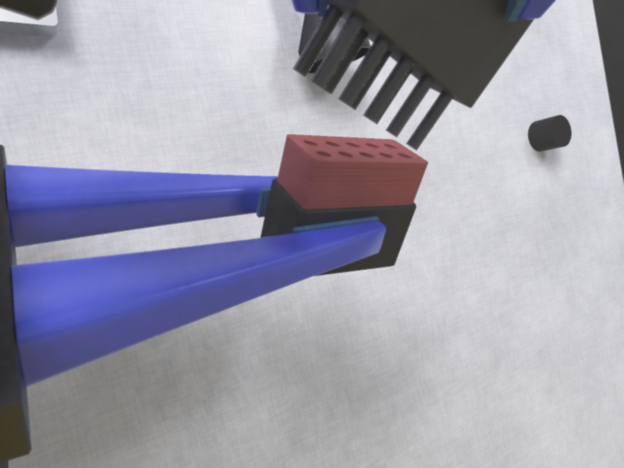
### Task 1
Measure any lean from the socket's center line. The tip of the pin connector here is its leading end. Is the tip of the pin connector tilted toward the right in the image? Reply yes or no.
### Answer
no
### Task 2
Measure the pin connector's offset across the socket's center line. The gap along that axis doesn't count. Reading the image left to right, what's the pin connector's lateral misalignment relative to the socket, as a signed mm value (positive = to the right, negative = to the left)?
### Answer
-2.8 mm
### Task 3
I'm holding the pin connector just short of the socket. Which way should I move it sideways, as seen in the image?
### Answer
Right.
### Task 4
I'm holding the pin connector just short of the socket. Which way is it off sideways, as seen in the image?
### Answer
Left.
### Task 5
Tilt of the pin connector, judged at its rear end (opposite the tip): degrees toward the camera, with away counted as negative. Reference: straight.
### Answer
-14°
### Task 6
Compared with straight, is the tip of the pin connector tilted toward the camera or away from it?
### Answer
The tip is tilted 14° toward the camera.
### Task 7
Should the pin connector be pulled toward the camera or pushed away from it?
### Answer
pushed
